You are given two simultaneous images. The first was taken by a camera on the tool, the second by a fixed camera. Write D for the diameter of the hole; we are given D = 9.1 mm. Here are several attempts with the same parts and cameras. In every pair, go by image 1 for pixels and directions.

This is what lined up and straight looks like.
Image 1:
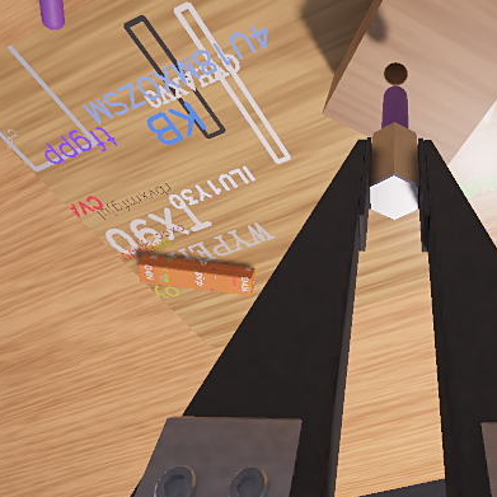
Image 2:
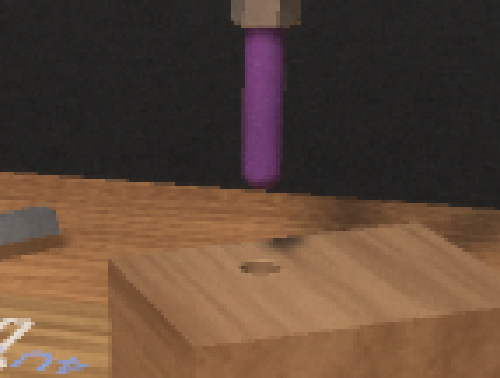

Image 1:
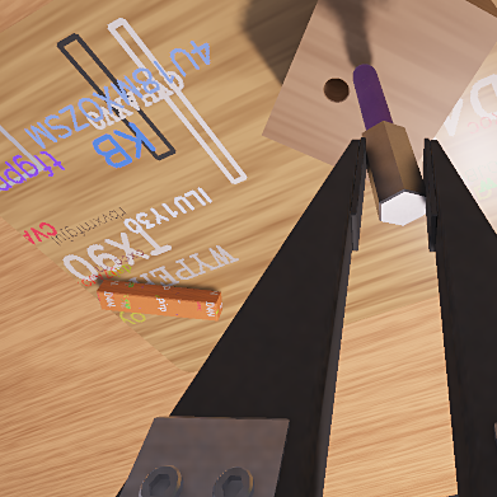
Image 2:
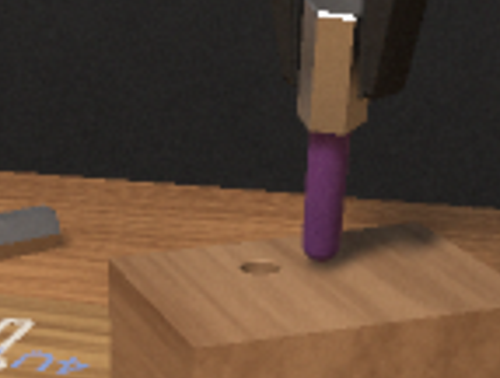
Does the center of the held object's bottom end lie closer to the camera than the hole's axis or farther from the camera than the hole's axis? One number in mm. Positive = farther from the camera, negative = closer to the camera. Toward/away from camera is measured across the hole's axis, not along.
-10.8
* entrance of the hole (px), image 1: x=336, y=90

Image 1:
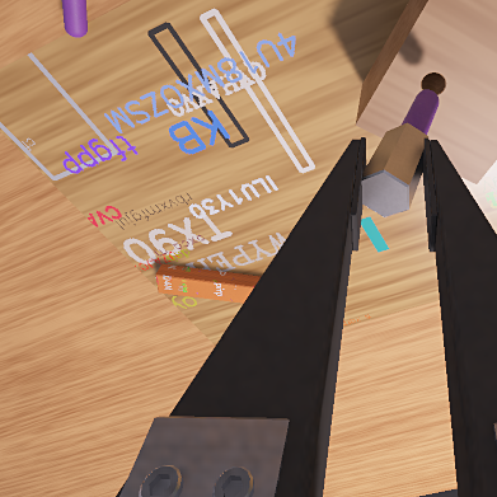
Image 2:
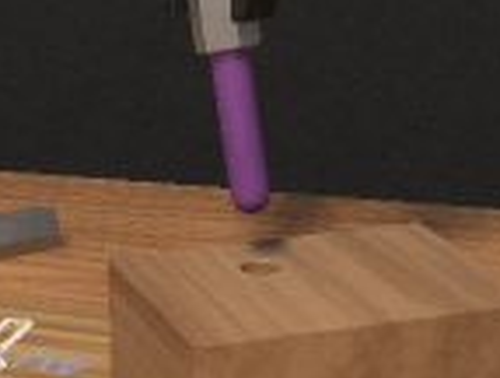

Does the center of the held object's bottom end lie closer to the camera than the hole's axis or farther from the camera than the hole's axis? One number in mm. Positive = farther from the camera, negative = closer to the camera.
-0.5
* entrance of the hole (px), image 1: x=433, y=84
